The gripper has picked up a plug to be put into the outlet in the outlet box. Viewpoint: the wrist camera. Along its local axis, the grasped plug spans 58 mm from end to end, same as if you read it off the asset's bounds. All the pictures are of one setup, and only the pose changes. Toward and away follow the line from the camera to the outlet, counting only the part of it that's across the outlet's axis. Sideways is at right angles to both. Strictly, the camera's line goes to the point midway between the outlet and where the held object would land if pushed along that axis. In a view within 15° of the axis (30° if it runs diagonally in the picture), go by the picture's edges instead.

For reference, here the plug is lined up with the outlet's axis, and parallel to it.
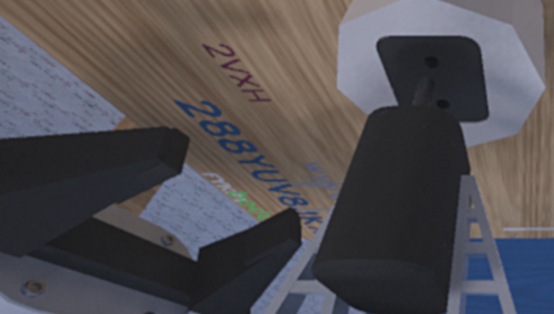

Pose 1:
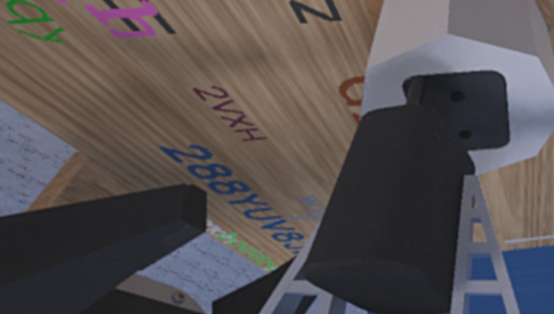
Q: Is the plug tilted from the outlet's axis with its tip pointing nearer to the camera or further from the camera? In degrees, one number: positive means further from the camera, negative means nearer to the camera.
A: -2

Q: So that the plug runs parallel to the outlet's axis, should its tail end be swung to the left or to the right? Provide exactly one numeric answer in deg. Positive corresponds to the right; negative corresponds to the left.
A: 6

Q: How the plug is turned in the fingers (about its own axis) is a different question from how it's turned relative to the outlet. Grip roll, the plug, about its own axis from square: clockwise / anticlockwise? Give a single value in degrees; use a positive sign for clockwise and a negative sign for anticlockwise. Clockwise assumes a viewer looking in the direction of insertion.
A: -12

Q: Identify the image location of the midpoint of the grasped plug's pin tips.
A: [432, 102]

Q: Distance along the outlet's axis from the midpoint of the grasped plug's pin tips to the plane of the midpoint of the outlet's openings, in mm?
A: 0 mm

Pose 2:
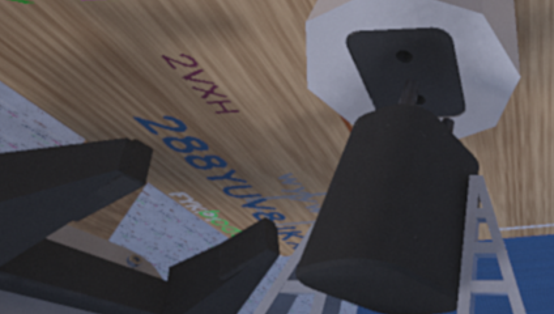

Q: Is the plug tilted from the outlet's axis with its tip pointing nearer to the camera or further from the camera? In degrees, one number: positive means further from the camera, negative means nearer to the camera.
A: -2

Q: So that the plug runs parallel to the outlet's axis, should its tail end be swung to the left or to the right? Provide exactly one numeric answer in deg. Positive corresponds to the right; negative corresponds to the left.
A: 4

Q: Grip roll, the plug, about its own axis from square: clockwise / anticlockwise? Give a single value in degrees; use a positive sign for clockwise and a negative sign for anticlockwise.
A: -24

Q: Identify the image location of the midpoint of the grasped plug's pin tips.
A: [431, 102]

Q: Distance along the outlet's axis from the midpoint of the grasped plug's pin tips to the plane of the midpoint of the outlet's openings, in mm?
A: 9 mm

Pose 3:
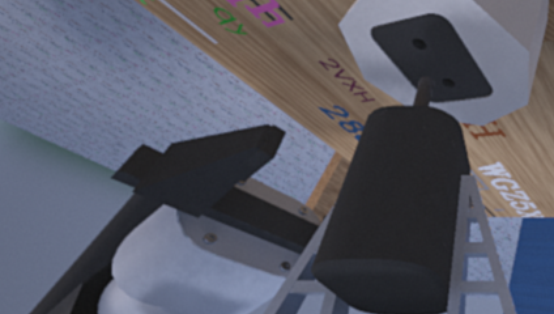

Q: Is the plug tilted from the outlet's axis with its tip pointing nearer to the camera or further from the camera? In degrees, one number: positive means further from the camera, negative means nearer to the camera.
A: 8

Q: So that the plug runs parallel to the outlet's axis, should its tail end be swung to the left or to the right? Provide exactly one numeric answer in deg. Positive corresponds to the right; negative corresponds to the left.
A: -7

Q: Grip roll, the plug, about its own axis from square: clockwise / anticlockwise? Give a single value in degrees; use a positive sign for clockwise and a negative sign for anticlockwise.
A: 0

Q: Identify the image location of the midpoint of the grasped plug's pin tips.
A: [433, 102]

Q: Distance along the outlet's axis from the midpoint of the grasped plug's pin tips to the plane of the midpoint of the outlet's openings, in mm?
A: 18 mm
